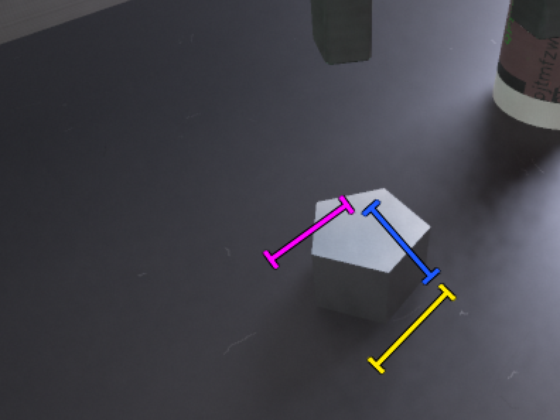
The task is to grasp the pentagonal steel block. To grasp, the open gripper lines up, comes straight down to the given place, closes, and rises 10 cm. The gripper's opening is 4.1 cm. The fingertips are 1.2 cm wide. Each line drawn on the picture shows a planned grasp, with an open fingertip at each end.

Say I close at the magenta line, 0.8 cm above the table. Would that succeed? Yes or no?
No
